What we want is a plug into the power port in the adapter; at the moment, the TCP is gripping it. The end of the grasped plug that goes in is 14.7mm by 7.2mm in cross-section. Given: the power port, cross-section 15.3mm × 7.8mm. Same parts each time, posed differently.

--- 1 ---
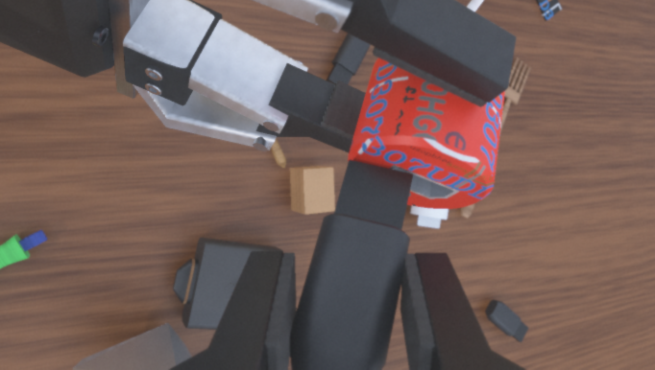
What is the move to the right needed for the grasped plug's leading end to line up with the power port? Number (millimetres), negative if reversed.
9.0
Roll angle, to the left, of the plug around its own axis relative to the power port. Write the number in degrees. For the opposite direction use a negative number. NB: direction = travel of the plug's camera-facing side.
20
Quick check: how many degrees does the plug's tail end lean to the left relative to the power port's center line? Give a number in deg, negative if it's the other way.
0
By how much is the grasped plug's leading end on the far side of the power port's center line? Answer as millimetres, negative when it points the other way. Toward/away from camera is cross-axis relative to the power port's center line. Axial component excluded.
-3.3
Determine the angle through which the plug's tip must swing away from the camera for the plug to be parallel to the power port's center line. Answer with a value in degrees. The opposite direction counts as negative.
0
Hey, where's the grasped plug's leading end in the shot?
[380, 172]

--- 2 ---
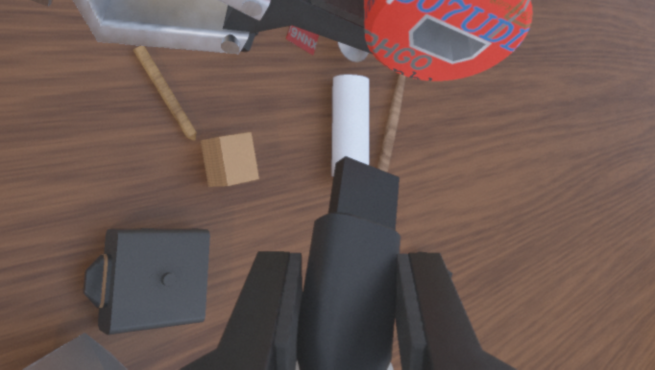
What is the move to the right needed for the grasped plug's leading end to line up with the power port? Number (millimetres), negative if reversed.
19.1
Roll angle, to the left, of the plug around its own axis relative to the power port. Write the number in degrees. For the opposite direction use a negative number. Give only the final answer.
-1
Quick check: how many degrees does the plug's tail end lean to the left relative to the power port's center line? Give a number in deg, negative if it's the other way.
7
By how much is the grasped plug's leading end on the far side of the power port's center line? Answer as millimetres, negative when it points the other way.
21.8
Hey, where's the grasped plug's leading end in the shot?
[364, 171]

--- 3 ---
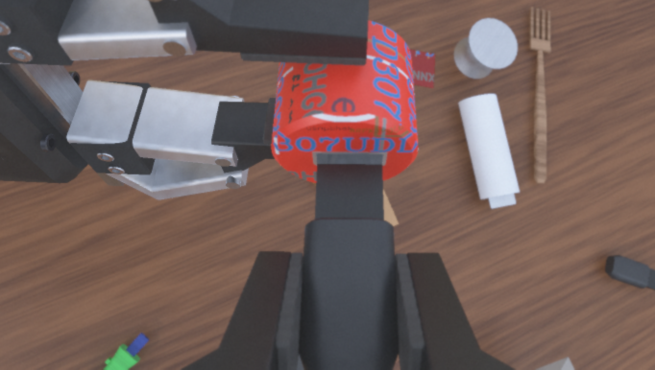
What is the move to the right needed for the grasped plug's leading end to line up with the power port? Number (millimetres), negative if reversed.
0.0
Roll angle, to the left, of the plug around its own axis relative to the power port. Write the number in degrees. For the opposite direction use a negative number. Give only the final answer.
0
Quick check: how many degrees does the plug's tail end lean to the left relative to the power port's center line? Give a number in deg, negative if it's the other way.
0
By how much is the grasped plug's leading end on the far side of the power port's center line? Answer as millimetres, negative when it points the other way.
0.0
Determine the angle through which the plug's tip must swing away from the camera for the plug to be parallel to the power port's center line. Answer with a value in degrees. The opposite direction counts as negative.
0
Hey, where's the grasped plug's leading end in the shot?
[349, 170]

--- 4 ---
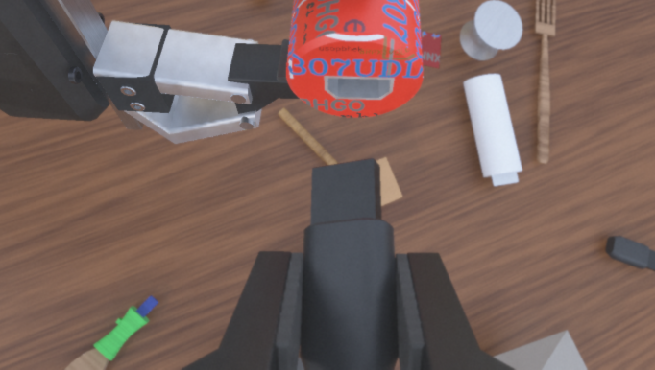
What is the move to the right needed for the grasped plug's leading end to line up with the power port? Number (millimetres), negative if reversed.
2.1
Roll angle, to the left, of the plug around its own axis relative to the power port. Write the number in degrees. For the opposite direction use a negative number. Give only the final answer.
22
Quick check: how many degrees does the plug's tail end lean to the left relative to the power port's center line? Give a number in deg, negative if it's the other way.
-2
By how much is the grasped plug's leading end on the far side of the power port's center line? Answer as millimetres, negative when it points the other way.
0.1
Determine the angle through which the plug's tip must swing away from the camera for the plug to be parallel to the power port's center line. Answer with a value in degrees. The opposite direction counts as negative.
5
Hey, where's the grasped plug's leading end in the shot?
[348, 168]

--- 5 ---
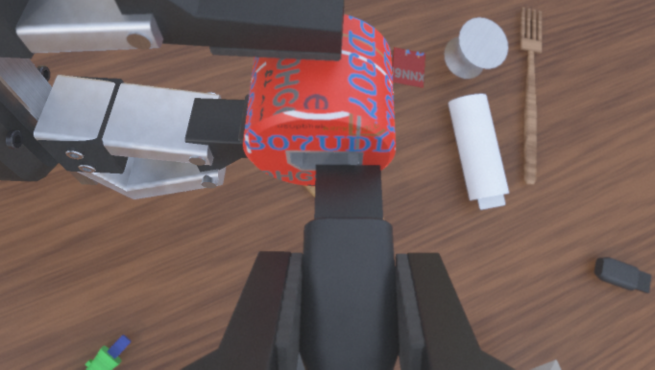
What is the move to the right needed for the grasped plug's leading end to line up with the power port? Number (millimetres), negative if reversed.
-5.2
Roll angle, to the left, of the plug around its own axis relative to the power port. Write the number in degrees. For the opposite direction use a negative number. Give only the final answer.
-1
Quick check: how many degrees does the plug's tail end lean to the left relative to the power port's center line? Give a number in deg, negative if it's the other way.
-1
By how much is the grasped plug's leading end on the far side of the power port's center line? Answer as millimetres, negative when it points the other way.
4.3
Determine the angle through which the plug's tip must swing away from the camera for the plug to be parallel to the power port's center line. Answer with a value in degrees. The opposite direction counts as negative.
-1
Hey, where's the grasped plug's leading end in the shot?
[347, 171]

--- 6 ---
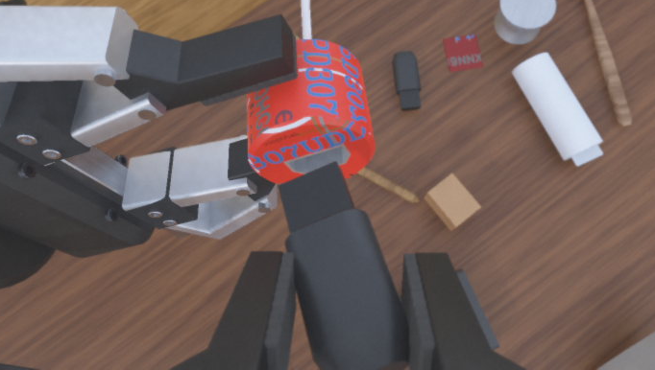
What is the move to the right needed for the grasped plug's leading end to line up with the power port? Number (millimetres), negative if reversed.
2.5
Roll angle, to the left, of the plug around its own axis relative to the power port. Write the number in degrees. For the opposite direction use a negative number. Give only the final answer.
-4
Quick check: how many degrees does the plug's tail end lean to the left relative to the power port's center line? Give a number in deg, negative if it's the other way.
-10
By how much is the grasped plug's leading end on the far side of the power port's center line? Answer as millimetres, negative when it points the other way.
-11.4
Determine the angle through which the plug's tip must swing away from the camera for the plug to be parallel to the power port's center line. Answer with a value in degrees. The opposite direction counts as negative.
-4
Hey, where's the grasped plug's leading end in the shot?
[311, 179]

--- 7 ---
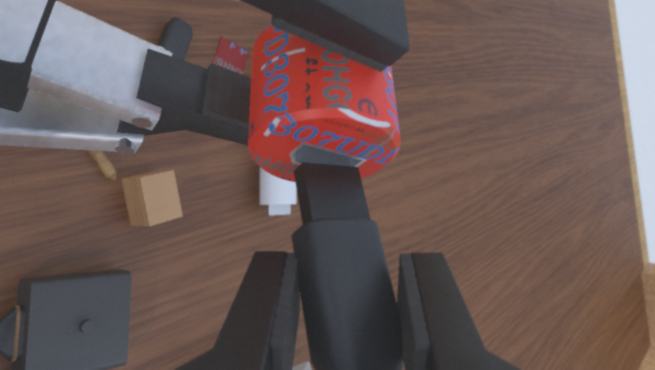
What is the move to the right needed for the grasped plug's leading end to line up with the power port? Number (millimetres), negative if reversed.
0.4
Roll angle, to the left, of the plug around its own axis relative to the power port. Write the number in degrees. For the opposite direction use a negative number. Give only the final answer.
3
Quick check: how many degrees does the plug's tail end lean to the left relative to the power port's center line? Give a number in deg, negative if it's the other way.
-8
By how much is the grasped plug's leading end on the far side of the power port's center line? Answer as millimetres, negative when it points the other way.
2.6
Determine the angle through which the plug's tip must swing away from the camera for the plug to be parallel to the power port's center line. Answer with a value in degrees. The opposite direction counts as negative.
2
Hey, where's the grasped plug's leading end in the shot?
[323, 171]
